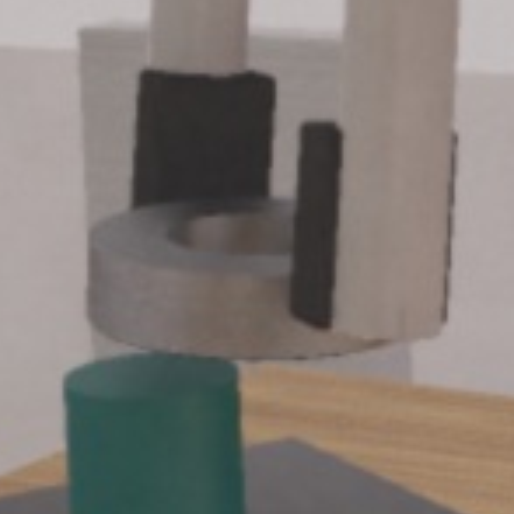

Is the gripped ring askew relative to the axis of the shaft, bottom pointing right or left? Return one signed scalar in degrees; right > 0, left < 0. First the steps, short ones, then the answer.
Bottom at (256, 315)
10 mm back along its center line: (257, 210)
If it were straight, that would be at (251, 210)
The difference has a component of 5.2 px right
At about 10.5 px/mm, that's 5.2 / 10.5 = 0.5 mm
Its back end leans asin(0.5 / 10) = 3° that way, so its bottom points left
So: -3

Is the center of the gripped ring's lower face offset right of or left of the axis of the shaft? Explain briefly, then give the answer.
Bottom at (256, 315), shaft at (151, 374)
Gap along the axis ≈ 5.0 mm
Pushed straight on, it lands at (259, 367)
Its miss has a component of 108.1 px right
Scale that way ≈ 10.52 px/mm
Offset = 108.1 / 10.52 = 10.3 mm
So: right
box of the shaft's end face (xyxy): [62, 351, 238, 398]
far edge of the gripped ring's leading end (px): (251, 274)
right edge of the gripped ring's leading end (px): (425, 314)
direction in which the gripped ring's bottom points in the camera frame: [-0.01, 1.00, 0.02]
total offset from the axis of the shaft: 10.3 mm
